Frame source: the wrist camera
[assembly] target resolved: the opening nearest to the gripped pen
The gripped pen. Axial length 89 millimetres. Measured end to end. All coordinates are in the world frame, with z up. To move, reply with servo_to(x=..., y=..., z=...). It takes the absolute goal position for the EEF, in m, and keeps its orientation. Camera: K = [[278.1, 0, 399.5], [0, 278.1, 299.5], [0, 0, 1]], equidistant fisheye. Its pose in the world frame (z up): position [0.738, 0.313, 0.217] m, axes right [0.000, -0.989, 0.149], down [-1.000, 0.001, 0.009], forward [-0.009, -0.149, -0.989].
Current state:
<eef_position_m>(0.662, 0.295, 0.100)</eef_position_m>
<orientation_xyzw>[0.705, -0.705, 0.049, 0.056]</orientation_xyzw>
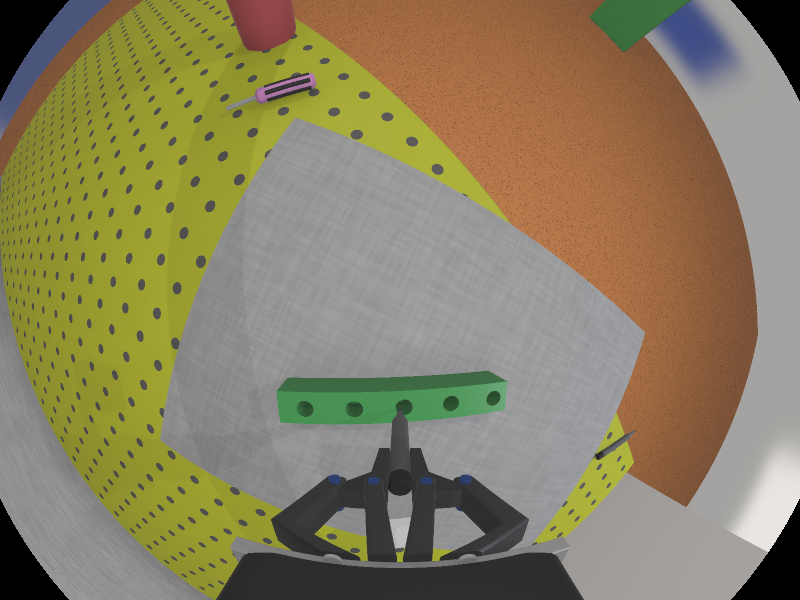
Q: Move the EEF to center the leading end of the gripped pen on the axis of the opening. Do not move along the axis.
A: servo_to(x=0.662, y=0.292, z=0.100)
